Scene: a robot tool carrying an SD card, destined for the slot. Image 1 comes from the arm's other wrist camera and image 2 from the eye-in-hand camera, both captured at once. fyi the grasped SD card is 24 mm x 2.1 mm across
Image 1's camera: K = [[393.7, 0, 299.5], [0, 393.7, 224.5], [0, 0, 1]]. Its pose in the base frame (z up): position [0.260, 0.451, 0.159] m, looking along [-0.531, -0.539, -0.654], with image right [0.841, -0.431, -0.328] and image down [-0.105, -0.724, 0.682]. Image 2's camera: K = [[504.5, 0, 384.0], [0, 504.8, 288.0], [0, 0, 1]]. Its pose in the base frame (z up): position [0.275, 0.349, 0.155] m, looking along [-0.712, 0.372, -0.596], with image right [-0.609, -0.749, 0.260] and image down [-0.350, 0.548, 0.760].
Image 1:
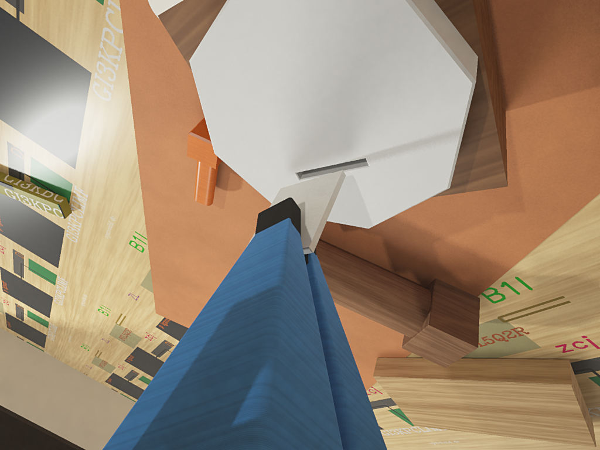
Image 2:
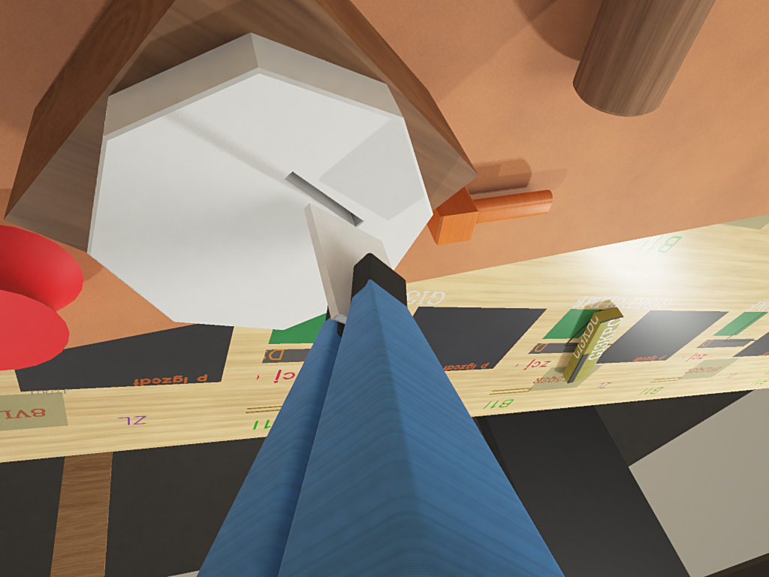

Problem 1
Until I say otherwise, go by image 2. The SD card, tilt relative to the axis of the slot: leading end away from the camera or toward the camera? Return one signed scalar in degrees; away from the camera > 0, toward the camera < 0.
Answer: 0

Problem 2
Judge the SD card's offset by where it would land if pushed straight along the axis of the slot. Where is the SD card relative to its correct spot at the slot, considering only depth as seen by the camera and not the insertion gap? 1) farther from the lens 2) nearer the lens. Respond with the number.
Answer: 1

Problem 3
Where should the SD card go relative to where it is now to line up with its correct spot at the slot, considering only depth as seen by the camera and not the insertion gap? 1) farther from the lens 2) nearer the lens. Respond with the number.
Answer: 2

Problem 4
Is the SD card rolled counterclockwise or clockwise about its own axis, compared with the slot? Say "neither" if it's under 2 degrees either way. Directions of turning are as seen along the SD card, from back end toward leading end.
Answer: counterclockwise

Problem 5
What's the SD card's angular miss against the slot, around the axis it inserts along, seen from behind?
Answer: 5 degrees counterclockwise

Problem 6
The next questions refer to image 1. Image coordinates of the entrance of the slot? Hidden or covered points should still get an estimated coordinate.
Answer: (330,169)

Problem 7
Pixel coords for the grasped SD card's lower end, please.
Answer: (311,181)

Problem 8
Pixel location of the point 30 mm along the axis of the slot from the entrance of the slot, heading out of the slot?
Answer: (299,236)

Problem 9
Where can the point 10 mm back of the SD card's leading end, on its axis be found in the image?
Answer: (301,202)

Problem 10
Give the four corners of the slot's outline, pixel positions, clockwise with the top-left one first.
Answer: (296,173), (365,158), (368,166), (299,179)

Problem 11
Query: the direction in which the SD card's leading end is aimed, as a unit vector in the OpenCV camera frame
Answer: [0.33, -0.68, 0.65]

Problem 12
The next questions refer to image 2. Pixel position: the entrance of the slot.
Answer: (326,201)

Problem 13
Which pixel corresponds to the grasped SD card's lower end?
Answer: (345,225)

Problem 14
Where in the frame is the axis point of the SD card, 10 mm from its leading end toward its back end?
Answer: (354,254)

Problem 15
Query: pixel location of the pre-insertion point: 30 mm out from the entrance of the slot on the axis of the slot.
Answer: (354,297)

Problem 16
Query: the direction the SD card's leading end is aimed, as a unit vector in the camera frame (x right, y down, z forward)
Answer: [-0.26, -0.76, 0.60]

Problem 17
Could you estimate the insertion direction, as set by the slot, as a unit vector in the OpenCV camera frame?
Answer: [-0.26, -0.76, 0.60]

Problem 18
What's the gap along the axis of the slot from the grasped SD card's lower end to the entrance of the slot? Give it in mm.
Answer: 4.8 mm

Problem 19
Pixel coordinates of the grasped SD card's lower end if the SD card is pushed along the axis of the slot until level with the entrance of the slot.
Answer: (340,211)

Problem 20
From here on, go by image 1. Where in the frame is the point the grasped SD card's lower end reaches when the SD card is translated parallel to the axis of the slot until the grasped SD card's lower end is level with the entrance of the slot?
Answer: (316,172)
